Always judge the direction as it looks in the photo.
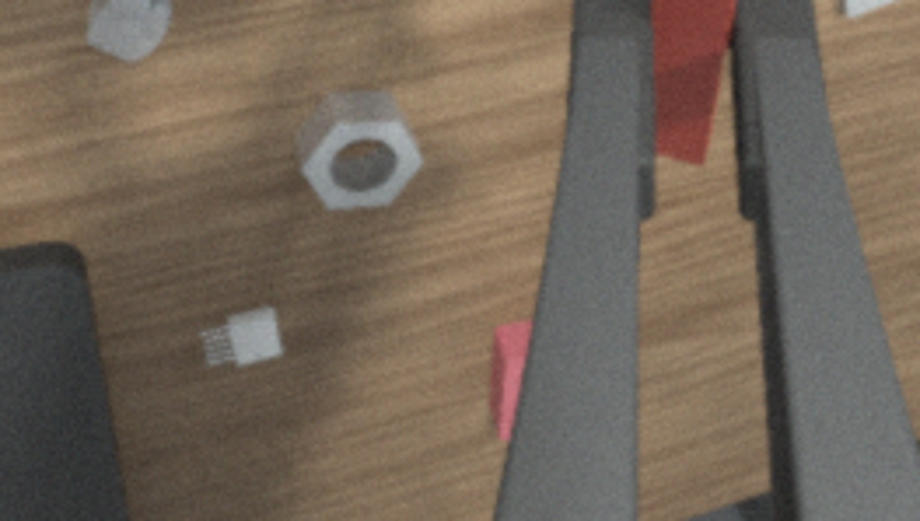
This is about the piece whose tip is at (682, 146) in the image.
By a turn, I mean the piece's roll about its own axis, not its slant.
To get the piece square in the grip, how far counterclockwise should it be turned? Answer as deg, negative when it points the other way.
+14
